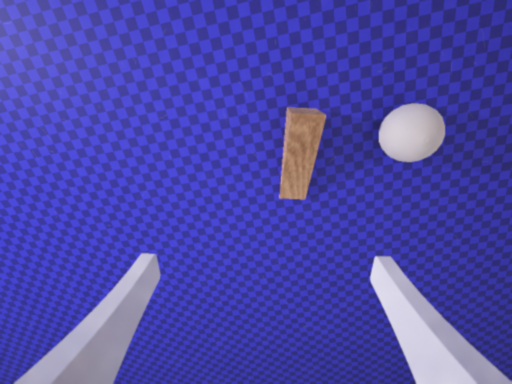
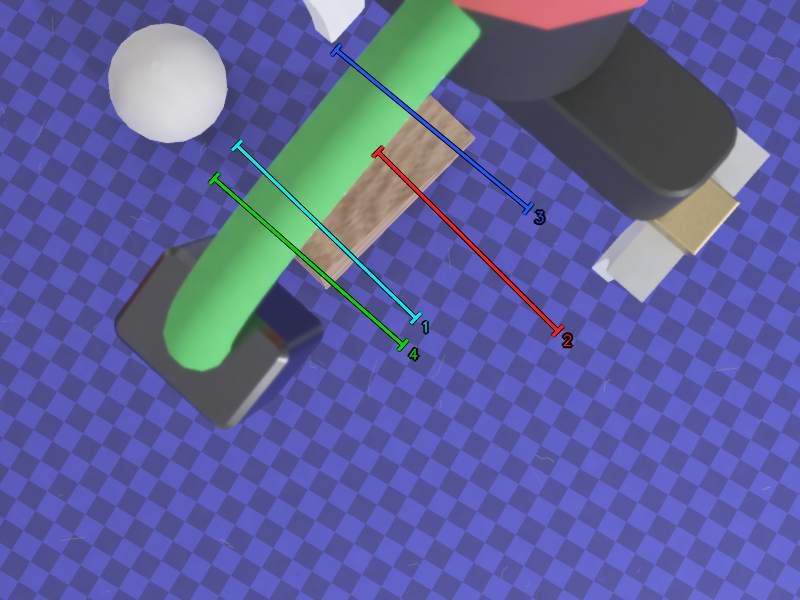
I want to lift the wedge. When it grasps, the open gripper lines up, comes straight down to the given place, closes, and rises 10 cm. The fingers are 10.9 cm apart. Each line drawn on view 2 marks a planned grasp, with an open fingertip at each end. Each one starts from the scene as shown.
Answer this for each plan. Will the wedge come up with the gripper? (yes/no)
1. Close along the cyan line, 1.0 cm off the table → yes
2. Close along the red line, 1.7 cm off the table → no
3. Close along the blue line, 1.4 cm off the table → no
